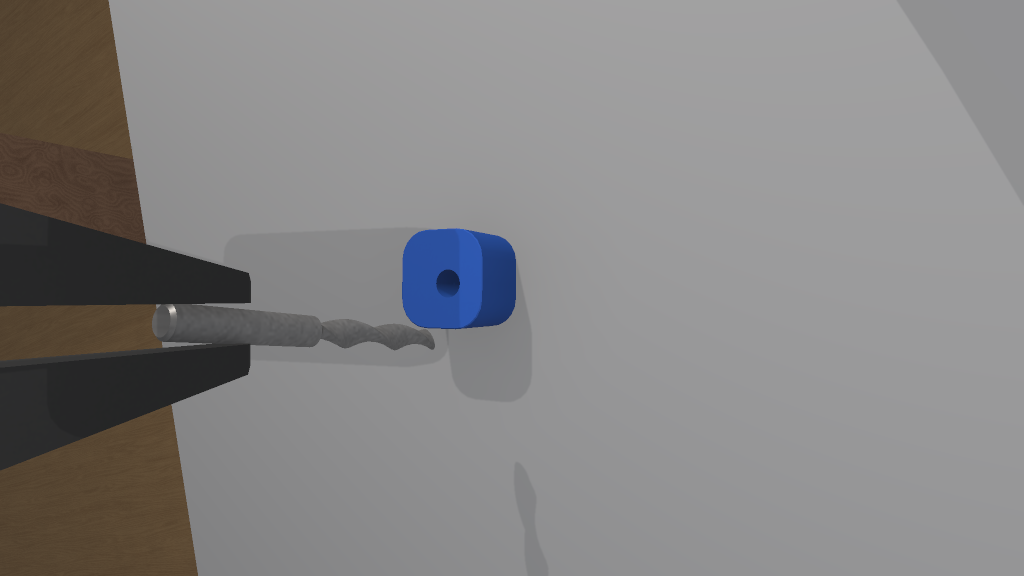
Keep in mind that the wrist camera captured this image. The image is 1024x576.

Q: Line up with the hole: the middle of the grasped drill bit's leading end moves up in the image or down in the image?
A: Up
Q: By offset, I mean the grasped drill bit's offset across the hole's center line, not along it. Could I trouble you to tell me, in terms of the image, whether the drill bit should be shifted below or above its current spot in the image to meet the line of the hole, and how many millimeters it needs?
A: Above, 17.1 mm
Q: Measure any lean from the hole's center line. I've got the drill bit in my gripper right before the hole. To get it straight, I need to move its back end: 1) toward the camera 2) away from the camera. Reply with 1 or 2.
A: 1
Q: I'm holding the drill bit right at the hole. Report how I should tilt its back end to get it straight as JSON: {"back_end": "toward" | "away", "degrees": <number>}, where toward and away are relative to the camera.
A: {"back_end": "toward", "degrees": 2.9}
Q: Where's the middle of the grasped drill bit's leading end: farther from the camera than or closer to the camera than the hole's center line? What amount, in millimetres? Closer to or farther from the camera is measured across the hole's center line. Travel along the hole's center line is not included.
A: Closer, 4.0 mm
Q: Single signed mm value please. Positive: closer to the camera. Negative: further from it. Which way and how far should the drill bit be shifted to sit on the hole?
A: -4.0
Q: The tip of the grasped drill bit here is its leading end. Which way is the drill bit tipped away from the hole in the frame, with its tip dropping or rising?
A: dropping
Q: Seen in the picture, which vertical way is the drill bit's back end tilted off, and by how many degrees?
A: Up, 6.0°
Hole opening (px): [447, 283]
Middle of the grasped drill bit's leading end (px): [428, 339]
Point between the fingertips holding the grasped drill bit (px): [239, 323]
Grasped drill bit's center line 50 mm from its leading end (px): [289, 330]
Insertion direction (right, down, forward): [0.45, 0.01, 0.89]
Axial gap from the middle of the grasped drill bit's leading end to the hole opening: 17.5 mm
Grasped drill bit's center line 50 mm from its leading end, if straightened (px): [297, 353]
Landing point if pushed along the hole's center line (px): [459, 335]
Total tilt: 6.7°
